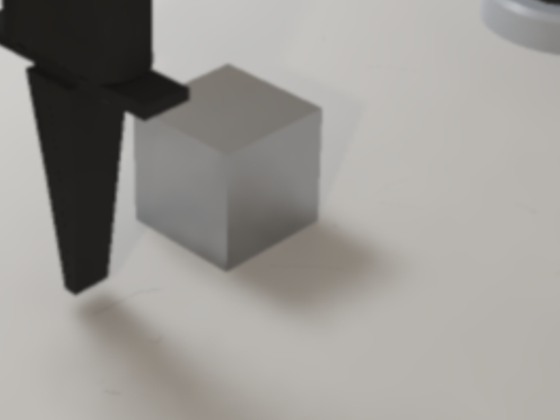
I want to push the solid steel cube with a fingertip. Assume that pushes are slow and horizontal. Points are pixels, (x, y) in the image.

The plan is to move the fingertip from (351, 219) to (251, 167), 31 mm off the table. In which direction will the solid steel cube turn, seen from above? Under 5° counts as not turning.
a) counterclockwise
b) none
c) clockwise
b
